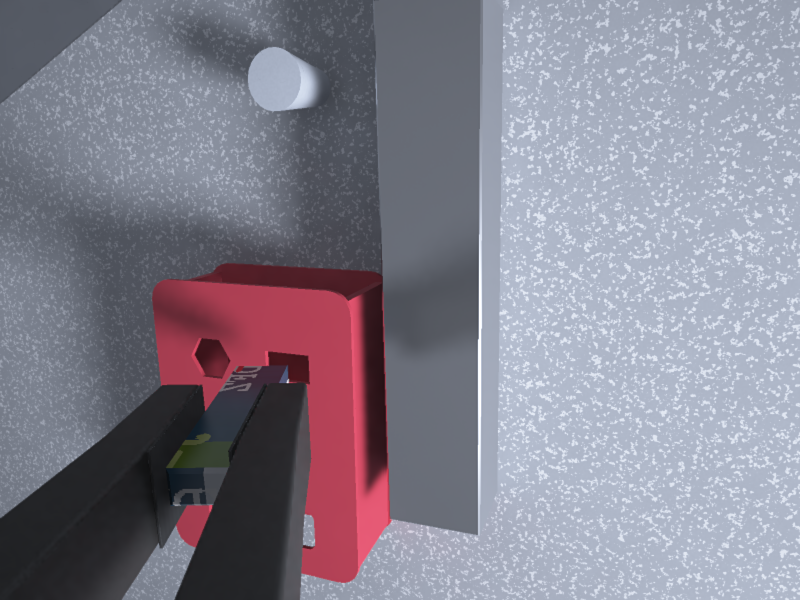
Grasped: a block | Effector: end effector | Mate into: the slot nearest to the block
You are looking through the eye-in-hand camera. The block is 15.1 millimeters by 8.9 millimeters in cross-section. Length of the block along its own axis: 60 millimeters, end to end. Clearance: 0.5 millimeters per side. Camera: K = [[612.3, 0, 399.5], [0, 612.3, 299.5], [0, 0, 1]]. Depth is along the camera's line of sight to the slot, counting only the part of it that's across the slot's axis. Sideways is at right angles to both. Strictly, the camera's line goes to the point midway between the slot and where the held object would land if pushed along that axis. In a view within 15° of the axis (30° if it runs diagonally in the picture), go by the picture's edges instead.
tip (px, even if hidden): (263, 378)
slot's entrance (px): (287, 367)
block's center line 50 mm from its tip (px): (216, 464)
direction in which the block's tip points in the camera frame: [-0.01, -0.26, 0.97]
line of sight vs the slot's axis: 36°
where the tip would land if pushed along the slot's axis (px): (289, 362)
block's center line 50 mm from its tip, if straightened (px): (144, 452)
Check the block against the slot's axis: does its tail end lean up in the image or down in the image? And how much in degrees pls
down, 12°
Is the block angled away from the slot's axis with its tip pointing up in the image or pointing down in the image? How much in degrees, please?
up, 12°
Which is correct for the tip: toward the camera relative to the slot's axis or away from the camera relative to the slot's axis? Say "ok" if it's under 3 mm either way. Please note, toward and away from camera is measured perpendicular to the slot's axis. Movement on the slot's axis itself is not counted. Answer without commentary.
ok
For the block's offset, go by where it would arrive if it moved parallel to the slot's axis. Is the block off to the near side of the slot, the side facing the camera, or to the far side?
near
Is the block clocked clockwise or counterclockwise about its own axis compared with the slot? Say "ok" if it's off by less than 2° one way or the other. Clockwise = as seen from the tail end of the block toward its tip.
ok
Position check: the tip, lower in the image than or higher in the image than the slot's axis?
higher
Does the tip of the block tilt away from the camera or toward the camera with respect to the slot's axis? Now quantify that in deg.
away, 16°
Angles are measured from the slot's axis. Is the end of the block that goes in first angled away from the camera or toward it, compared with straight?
away
